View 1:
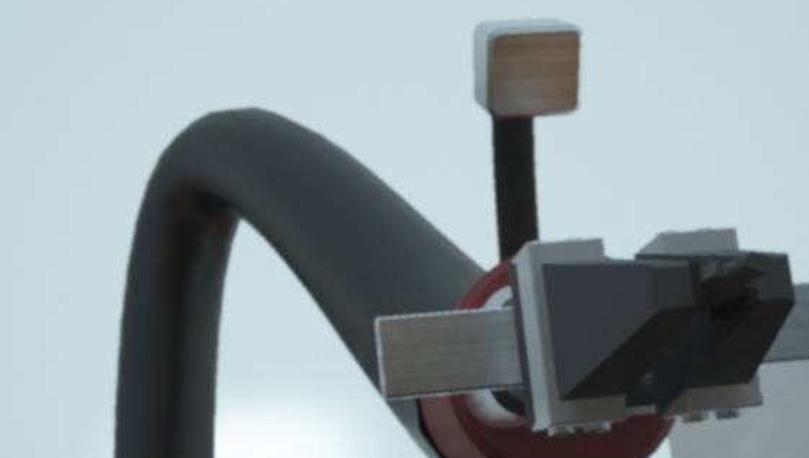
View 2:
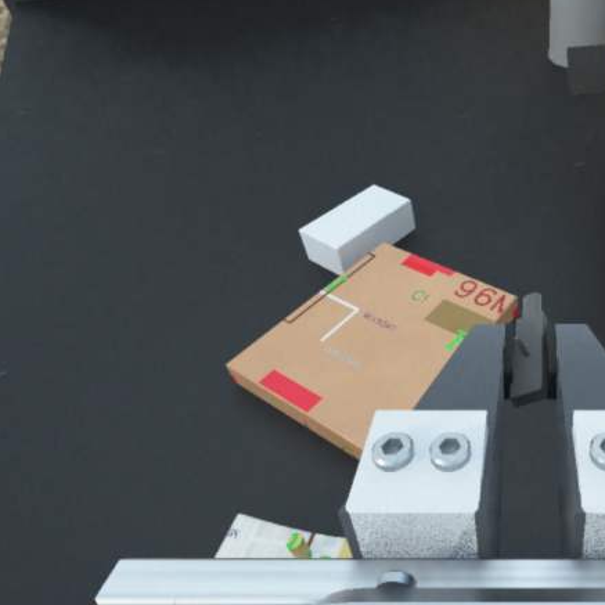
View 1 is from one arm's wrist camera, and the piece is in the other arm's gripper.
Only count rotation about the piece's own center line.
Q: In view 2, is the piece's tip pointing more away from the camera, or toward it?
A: away
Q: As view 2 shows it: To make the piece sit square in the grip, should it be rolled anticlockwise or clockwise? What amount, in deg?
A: clockwise, 24 deg
